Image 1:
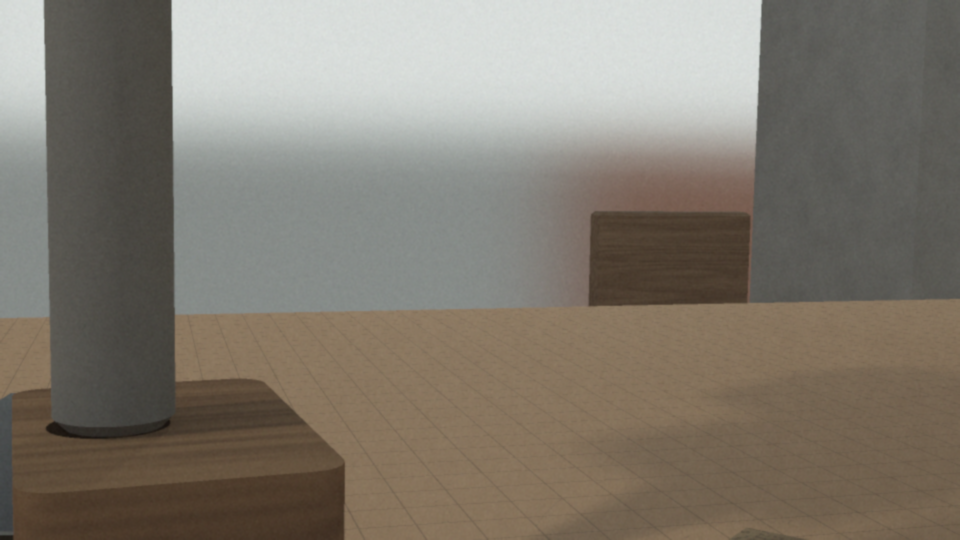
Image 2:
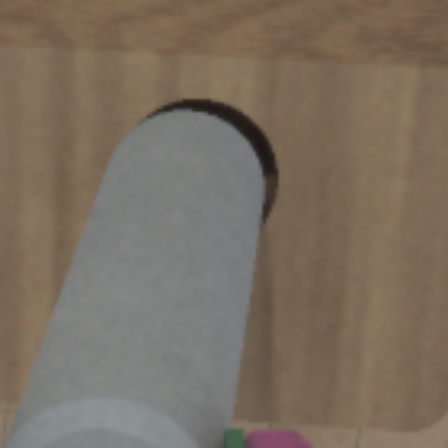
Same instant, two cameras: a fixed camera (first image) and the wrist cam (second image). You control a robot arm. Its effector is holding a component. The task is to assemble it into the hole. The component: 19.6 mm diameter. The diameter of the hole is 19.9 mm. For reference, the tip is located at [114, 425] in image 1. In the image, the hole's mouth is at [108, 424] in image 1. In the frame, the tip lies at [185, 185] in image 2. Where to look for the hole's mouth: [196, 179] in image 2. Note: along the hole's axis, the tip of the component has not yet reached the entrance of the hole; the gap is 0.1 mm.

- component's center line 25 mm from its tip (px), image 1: [112, 275]
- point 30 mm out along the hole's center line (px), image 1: [106, 244]
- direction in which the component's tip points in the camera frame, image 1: [-0.02, 0.99, 0.10]
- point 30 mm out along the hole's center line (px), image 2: [178, 258]
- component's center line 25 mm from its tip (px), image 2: [168, 250]
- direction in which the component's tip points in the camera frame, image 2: [0.14, -0.49, 0.86]
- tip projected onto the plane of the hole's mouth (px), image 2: [185, 185]
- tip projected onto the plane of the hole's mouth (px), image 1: [114, 426]

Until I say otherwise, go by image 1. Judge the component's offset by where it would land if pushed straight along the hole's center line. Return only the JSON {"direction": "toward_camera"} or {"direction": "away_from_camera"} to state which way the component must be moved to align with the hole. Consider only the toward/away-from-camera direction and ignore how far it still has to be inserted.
{"direction": "away_from_camera"}

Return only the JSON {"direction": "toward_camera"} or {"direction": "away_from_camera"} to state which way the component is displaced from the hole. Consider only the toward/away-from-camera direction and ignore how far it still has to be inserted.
{"direction": "toward_camera"}
